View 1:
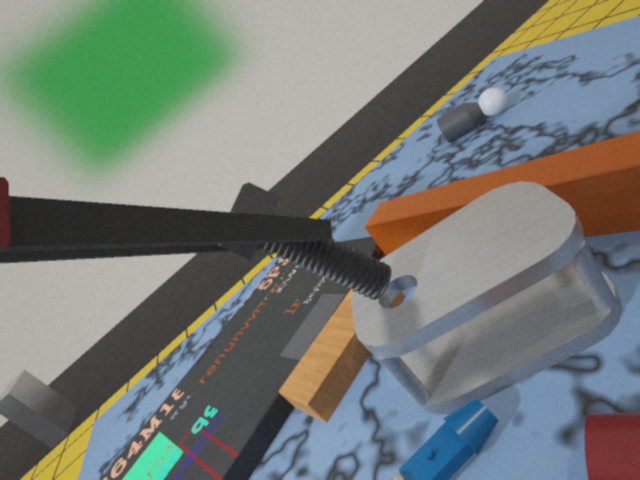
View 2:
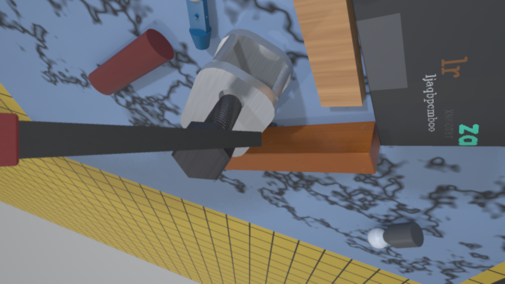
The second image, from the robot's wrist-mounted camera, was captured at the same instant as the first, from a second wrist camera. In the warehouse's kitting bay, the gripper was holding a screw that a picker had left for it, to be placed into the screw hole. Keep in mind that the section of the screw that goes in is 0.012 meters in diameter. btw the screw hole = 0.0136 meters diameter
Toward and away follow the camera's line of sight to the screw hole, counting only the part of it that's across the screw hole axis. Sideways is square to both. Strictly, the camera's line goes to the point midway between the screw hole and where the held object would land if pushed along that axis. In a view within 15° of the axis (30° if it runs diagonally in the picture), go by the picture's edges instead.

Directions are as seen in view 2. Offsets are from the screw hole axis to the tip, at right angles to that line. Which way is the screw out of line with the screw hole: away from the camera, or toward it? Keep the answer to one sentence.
It is out of line toward the camera.
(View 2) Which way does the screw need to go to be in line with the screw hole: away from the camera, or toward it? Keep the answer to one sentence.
It needs to go away from the camera.
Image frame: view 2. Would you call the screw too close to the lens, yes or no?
Yes
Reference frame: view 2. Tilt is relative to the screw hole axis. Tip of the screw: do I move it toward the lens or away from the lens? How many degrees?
Toward the lens, 26°
